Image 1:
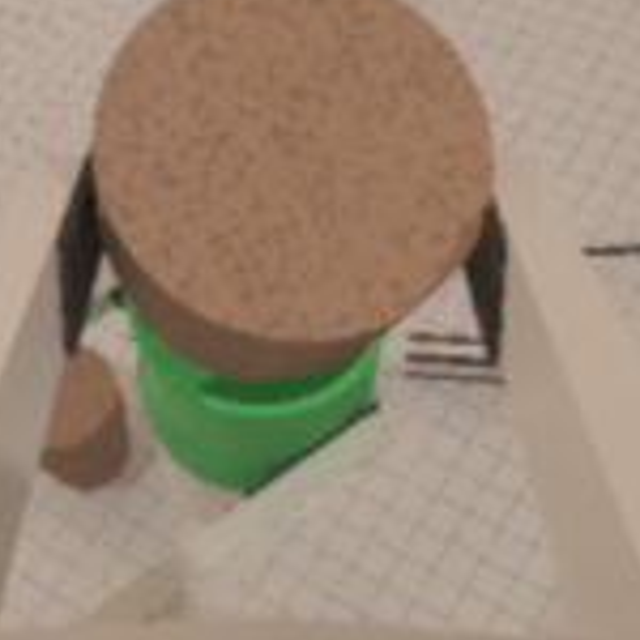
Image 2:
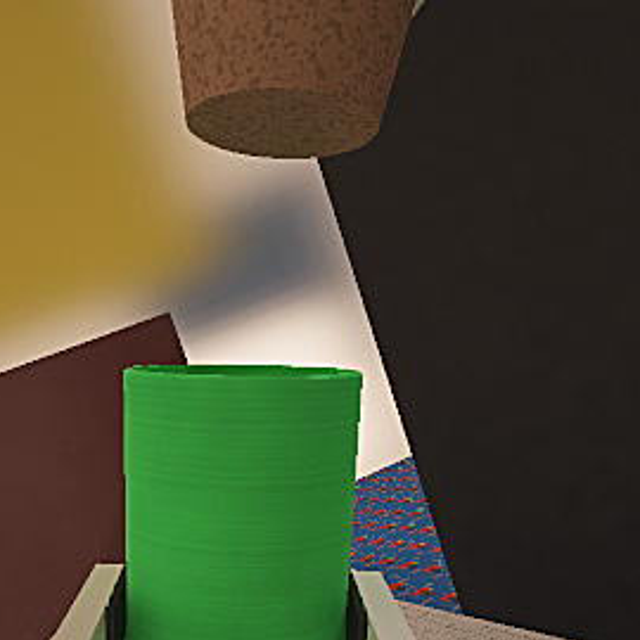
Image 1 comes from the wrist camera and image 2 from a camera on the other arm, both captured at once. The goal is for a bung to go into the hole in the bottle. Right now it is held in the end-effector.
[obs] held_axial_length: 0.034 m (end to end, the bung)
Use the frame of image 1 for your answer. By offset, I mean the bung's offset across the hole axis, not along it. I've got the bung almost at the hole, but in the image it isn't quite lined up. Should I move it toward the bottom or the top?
top

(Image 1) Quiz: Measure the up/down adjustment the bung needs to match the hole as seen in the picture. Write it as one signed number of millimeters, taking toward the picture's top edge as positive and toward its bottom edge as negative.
+6 mm

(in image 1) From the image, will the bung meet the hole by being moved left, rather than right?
No

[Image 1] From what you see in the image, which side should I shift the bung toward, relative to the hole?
The right

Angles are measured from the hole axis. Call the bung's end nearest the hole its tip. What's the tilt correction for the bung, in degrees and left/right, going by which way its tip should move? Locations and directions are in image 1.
7° right

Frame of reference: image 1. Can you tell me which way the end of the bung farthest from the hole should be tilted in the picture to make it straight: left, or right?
Left

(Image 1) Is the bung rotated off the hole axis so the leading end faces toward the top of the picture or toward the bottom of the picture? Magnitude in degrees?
down, 1 deg
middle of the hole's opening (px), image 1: (259, 280)
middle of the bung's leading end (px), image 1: (245, 263)
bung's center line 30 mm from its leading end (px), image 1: (288, 158)
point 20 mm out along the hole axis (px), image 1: (261, 233)
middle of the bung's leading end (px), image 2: (281, 127)
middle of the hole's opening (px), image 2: (242, 369)
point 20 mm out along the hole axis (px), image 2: (246, 217)
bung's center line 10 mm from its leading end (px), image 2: (288, 39)
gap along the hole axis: 30 mm
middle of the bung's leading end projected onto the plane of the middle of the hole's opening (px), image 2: (272, 371)
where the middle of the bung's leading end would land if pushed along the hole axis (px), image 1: (245, 329)

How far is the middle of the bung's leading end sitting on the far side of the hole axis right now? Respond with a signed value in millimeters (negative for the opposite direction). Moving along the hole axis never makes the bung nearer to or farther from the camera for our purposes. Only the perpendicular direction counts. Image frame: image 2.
-5

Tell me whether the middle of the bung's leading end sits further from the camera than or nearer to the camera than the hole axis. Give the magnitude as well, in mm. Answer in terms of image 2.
nearer, 5 mm

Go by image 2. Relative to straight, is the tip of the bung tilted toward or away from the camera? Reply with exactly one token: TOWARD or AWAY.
TOWARD

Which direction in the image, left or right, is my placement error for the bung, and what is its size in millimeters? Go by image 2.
Right, 4 mm

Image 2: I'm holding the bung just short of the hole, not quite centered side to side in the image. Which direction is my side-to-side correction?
Leftward.
